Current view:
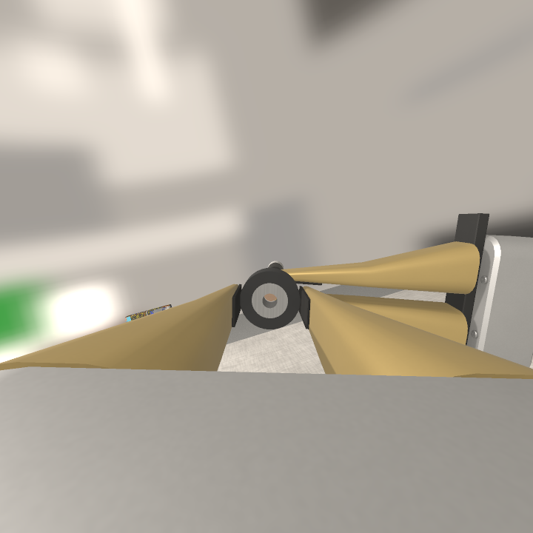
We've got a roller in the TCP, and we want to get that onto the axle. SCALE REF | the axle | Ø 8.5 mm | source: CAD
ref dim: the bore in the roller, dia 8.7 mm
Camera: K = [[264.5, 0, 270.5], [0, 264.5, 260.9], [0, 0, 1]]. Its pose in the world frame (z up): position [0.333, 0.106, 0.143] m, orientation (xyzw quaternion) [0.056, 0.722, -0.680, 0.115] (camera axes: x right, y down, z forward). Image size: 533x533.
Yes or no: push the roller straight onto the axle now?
Yes. It's lined up and straight, so guide it straight on.

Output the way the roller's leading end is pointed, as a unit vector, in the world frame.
[0.00, -1.00, 0.09]

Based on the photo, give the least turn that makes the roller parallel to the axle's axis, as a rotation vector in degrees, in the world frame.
[0, 0, 0]

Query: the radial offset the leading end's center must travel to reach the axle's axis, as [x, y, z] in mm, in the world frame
[0.0, 0.0, 0.0]
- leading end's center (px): (270, 295)
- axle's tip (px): (270, 294)
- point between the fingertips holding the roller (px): (270, 297)
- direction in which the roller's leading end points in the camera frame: [0.05, -0.15, 0.99]
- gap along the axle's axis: 0.9 mm
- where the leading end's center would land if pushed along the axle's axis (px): (270, 294)
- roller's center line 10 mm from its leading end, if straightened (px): (269, 299)
